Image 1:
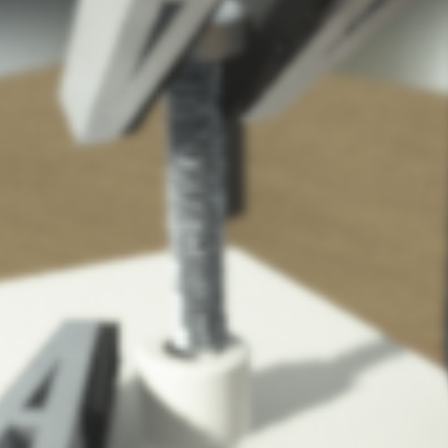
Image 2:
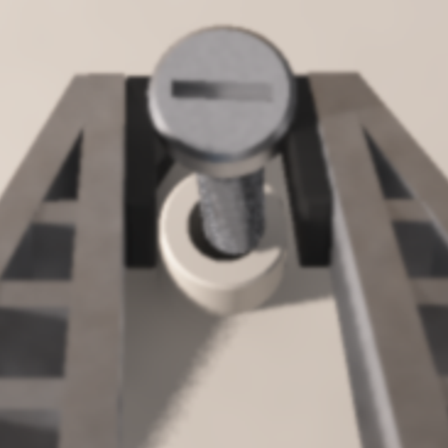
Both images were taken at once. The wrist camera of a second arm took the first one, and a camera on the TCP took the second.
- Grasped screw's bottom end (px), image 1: (201, 342)
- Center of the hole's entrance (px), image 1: (193, 347)
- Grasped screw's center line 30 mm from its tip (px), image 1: (190, 73)
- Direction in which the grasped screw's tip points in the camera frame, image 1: [0.03, 0.91, 0.42]
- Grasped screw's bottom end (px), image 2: (235, 225)
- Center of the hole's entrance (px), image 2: (224, 225)
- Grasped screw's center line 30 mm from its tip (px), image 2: (225, 120)
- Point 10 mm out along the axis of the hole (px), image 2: (226, 190)
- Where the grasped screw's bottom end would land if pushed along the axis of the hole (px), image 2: (235, 226)
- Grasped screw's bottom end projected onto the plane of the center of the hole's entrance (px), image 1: (202, 345)
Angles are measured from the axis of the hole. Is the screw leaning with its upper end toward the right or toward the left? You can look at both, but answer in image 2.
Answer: Its upper end is leaning toward the left.
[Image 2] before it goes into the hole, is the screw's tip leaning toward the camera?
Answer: no
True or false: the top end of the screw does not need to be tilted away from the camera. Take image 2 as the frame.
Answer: False
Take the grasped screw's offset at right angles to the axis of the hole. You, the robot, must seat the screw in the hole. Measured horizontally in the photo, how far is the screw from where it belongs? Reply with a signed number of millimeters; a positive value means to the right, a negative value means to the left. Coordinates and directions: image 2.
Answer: +1.0 mm
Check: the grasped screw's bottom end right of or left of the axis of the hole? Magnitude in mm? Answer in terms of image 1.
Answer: Right, 0.9 mm
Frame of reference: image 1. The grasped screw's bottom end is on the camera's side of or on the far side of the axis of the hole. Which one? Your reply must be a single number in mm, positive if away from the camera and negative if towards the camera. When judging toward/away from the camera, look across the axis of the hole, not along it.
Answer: +0.4
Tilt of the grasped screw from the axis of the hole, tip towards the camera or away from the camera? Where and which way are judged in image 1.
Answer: Away
